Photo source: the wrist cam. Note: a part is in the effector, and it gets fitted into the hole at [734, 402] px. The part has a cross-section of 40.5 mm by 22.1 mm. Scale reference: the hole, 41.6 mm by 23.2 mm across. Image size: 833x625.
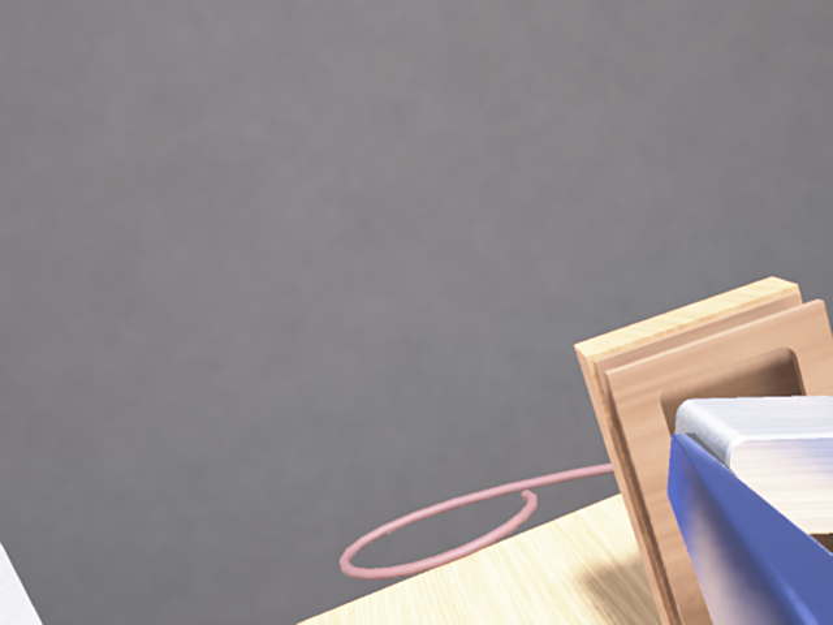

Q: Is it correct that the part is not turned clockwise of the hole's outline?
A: No
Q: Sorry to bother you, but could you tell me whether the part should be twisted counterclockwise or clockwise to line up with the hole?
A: Counterclockwise
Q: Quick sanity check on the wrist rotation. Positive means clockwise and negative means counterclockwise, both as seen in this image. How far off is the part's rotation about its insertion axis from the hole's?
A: 19°
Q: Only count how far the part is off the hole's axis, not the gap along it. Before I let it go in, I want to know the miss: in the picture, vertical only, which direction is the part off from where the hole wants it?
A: Up
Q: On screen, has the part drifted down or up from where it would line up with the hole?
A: Up
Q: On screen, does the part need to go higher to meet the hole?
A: No
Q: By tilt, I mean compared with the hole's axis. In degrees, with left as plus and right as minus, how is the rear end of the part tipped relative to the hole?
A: -3°
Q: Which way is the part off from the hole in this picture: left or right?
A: left
